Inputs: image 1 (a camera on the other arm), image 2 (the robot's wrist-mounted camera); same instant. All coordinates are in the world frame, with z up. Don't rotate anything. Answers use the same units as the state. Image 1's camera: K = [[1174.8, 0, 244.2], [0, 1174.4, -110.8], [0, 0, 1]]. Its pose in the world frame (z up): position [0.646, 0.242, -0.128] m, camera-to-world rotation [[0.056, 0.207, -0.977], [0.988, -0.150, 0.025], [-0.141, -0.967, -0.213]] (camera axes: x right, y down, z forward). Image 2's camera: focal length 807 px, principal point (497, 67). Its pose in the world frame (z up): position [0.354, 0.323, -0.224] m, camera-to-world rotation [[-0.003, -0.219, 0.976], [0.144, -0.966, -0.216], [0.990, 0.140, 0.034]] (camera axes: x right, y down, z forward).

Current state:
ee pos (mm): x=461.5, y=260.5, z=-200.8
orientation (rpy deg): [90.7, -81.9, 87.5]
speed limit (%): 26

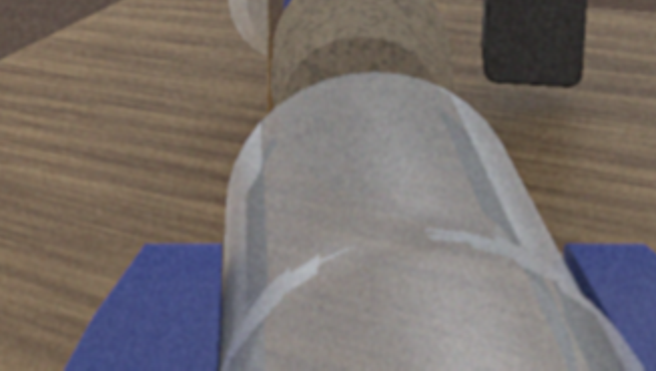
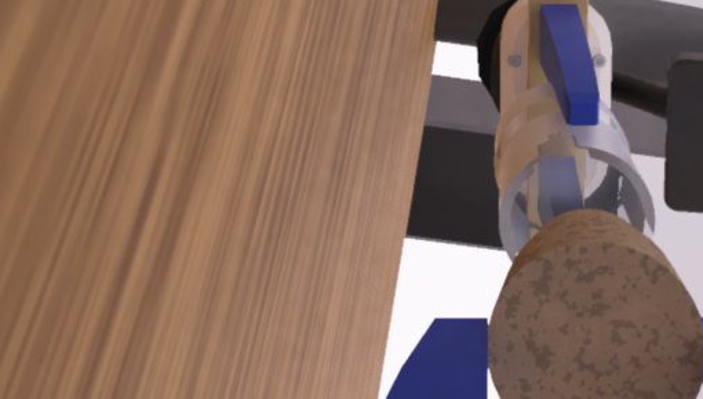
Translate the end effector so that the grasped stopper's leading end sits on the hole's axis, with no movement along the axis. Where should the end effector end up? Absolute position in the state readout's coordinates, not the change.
x=461.4, y=258.8, z=-199.9

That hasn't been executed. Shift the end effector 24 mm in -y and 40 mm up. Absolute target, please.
x=461.5, y=236.5, z=-160.8

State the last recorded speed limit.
26%
